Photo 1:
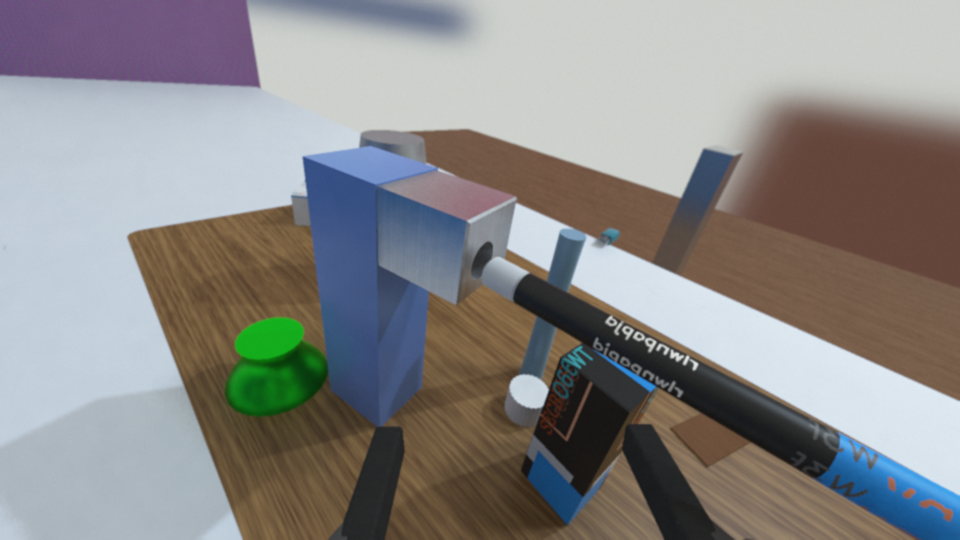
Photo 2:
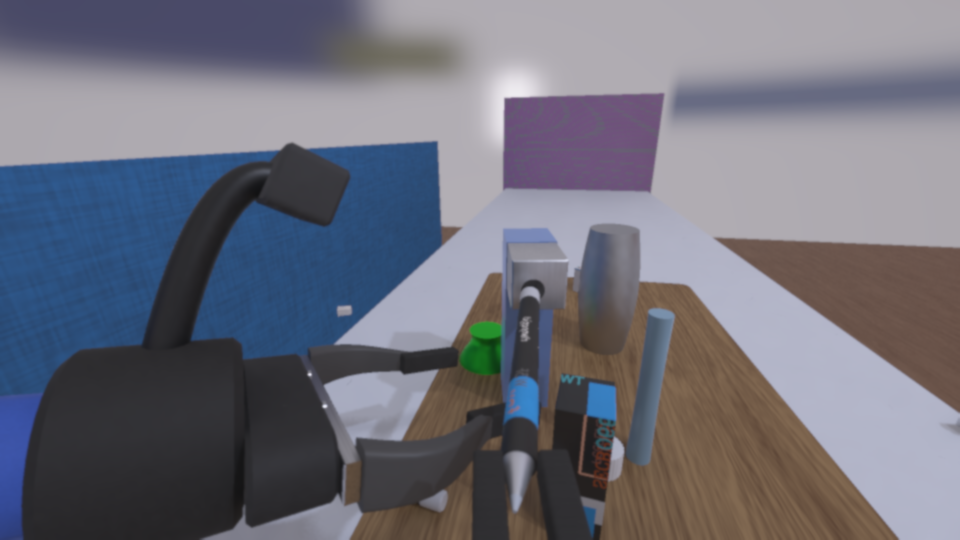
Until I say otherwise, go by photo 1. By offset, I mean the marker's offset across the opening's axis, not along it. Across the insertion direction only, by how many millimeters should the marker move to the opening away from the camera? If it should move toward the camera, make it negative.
+1.6 mm
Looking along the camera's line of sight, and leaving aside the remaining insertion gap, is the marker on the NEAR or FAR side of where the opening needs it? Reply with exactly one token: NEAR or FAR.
NEAR
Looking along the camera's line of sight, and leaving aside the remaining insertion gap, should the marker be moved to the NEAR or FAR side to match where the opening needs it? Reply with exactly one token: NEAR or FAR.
FAR
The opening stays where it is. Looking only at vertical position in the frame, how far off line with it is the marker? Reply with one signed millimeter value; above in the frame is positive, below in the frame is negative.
-2.1 mm
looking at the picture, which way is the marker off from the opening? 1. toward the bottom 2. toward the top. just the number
1
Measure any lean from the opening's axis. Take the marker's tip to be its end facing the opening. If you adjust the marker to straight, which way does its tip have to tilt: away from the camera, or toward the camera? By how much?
Toward the camera, 8 degrees
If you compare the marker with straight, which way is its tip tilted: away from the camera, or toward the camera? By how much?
Away from the camera, 8 degrees
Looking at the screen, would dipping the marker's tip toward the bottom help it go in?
Yes
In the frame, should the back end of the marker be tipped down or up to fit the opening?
up
